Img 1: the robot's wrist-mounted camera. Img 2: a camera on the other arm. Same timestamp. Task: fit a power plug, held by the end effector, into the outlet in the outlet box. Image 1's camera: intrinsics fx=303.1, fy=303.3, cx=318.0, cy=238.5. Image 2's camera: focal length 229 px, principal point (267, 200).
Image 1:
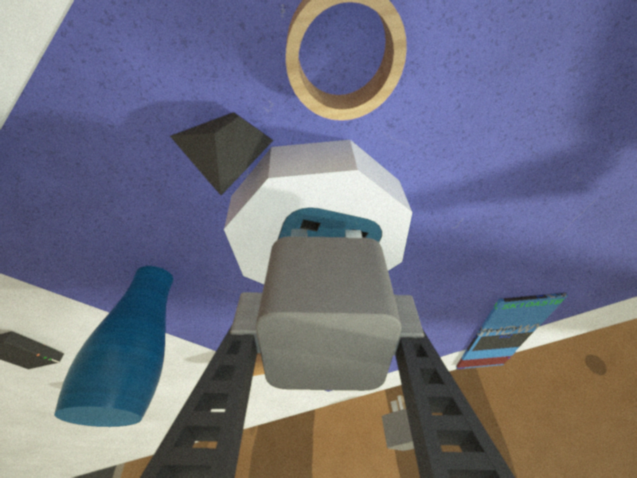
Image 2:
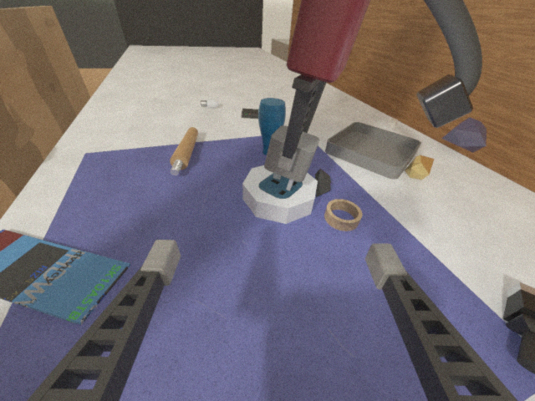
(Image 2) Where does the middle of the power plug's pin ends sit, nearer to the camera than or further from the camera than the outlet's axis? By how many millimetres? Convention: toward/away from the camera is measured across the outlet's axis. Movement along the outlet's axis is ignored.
Further, 0.9 mm

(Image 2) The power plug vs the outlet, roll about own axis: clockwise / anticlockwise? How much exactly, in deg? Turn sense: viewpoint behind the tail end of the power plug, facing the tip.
Anticlockwise, 17.4 degrees

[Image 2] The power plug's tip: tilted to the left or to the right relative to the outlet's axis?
Left

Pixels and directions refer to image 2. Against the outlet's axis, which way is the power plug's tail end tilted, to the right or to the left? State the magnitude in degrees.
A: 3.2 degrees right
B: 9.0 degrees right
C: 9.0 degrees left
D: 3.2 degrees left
B

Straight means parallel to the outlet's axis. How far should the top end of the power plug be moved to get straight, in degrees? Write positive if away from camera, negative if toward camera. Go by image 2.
-1.9°

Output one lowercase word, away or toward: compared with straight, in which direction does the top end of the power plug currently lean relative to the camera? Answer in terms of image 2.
away
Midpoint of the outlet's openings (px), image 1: (327, 244)
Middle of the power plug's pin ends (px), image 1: (325, 250)
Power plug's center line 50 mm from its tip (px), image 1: (326, 355)
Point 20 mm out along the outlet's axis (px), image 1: (331, 281)
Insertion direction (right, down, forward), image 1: [-0.06, -0.72, 0.69]
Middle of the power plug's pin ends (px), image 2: (283, 180)
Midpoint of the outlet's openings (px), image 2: (281, 184)
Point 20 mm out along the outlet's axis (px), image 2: (282, 168)
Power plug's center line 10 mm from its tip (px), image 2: (285, 173)
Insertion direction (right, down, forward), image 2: [-0.05, 0.76, 0.65]
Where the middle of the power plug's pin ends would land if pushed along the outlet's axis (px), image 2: (282, 183)
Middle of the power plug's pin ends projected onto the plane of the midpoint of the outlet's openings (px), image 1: (324, 242)
